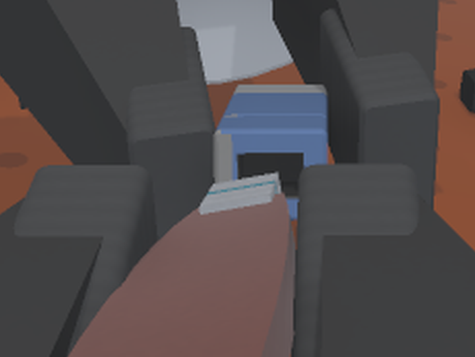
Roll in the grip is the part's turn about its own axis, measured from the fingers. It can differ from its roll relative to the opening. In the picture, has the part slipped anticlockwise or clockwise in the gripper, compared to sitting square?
anticlockwise

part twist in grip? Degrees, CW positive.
-10°

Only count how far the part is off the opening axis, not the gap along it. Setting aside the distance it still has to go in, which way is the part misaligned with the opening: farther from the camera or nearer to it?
Nearer

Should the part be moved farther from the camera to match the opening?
Yes

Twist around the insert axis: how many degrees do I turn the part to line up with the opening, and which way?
10°, clockwise

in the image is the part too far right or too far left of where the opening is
too far left

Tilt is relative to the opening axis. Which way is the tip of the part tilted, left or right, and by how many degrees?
Right, 2 degrees

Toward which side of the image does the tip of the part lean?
Right

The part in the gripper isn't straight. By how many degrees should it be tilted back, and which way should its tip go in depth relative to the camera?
3°, tip toward the camera

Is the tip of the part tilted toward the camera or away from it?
away
